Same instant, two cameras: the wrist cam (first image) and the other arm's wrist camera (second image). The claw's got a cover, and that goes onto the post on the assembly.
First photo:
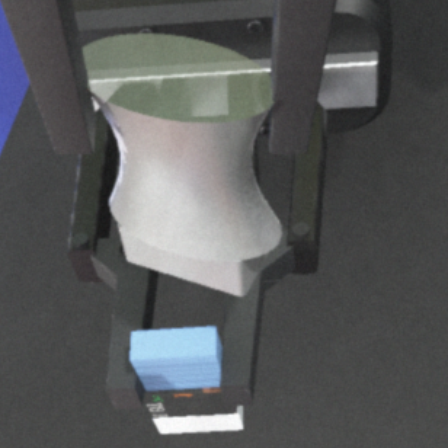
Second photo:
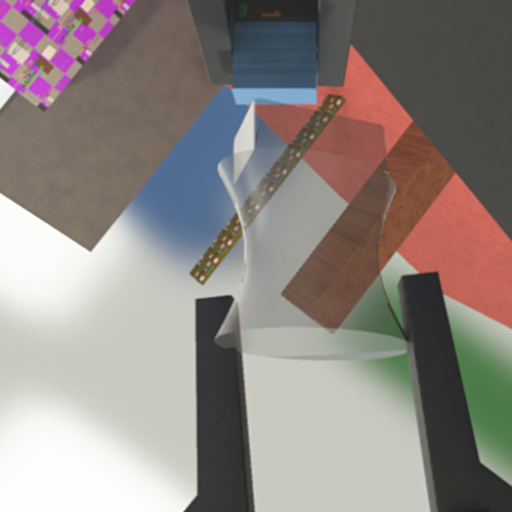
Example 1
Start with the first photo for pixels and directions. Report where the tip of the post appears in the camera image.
x=173, y=343
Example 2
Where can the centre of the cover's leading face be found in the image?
x=199, y=252
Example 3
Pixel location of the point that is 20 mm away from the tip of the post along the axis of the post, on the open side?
x=156, y=302
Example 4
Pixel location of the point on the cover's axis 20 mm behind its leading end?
x=190, y=190
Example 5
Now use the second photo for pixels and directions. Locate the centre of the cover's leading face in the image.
x=308, y=133
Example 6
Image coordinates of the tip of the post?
x=275, y=96
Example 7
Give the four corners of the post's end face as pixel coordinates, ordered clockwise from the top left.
x=231, y=88, x=316, y=88, x=316, y=104, x=236, y=104
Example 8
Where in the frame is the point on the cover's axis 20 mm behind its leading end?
x=311, y=212
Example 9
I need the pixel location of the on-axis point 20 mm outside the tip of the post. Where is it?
x=273, y=170
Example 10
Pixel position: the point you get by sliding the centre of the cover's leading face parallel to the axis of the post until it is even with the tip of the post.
x=309, y=64
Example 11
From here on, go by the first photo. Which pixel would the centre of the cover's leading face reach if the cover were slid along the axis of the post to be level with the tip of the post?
x=210, y=290
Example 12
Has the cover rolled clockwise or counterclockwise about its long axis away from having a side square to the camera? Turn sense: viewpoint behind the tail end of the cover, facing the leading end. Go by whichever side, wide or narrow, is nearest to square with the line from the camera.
Clockwise
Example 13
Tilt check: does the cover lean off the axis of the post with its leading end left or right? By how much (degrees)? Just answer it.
5.4° left
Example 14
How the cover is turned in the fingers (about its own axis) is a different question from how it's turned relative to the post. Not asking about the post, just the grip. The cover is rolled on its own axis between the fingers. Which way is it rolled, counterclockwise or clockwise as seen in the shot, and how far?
Clockwise, 24.6°
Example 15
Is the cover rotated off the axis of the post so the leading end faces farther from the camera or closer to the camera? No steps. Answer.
Closer
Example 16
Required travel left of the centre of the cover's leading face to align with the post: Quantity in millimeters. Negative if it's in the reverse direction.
12.9
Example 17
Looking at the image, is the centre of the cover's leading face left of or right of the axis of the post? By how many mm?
12.9 mm right
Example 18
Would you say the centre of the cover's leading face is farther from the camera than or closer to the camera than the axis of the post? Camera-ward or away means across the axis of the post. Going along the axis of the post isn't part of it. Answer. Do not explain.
Farther
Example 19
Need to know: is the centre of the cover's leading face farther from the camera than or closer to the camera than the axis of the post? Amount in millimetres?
10.7 mm farther
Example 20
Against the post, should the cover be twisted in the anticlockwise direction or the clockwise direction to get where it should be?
anticlockwise
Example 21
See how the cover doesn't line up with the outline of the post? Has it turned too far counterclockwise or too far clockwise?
clockwise
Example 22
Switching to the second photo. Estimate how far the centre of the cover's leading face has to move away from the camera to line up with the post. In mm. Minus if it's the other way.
14.7
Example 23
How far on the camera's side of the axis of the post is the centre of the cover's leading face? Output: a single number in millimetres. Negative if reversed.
14.7
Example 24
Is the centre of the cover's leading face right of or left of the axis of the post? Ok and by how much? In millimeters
8.1 mm right
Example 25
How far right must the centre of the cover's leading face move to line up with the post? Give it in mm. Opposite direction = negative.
-8.1
